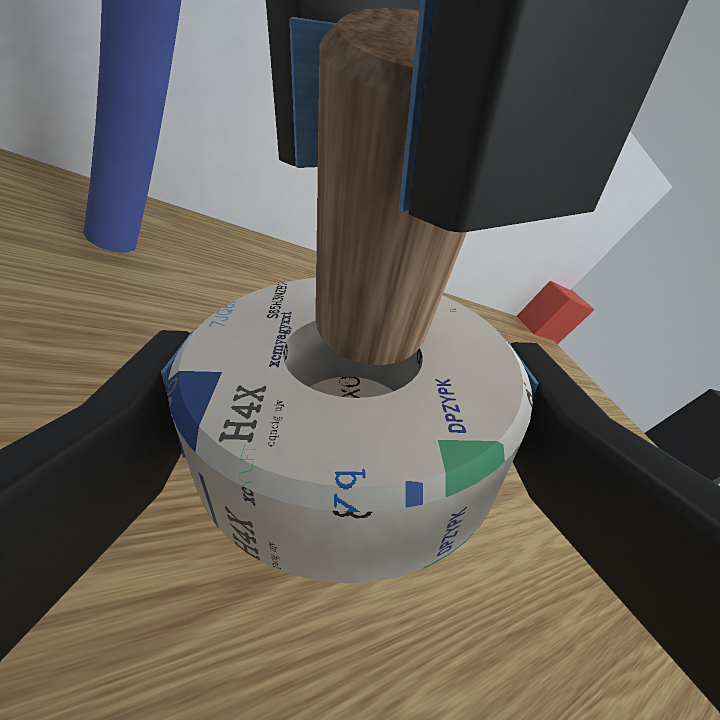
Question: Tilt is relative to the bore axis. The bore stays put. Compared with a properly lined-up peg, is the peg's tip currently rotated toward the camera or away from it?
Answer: The tip is rotated 18° away from the camera.

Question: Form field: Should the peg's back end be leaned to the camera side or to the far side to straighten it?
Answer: The back end should be leaned 18° to the far side.

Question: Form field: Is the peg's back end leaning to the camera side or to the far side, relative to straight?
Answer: The back end leans 18° to the camera side.

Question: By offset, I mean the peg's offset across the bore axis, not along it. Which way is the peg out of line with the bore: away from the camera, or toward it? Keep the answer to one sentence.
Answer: It is out of line away from the camera.

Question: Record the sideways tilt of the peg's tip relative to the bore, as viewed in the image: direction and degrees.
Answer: Left, 4°

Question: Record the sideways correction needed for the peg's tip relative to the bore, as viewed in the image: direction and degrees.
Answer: Right, 4°

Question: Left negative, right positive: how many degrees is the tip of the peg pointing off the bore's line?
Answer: -4°

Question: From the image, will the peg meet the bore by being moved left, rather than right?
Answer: Yes
